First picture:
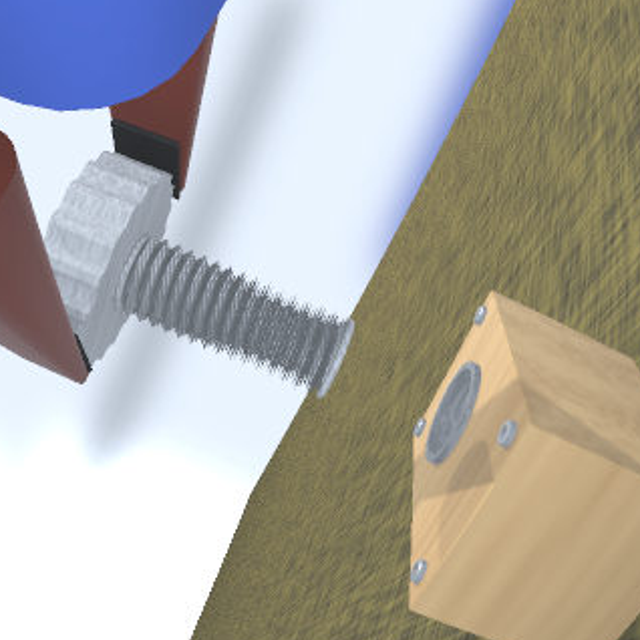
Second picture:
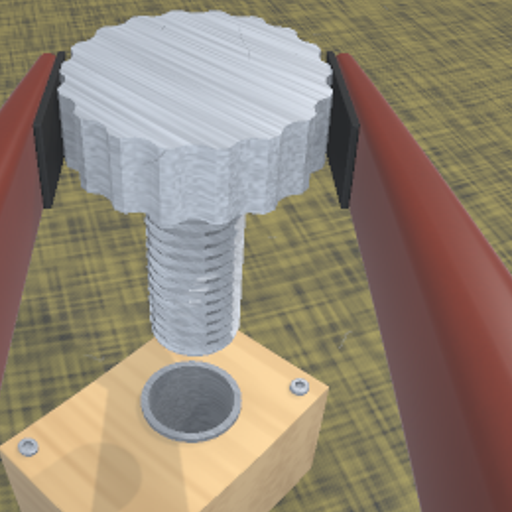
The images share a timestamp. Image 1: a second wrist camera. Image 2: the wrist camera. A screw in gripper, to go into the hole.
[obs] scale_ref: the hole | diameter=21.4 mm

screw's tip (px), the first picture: [338, 360]
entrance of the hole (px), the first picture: [449, 411]
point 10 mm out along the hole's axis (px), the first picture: [410, 394]
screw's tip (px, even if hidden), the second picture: [194, 325]
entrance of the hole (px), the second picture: [191, 398]
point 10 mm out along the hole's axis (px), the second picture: [191, 375]
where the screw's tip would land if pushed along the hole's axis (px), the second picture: [194, 396]
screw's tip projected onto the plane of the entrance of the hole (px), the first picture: [449, 408]
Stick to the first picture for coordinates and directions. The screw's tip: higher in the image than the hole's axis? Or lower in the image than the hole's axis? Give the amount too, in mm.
higher, 0.6 mm
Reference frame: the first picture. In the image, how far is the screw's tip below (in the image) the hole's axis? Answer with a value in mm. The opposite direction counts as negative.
-0.6
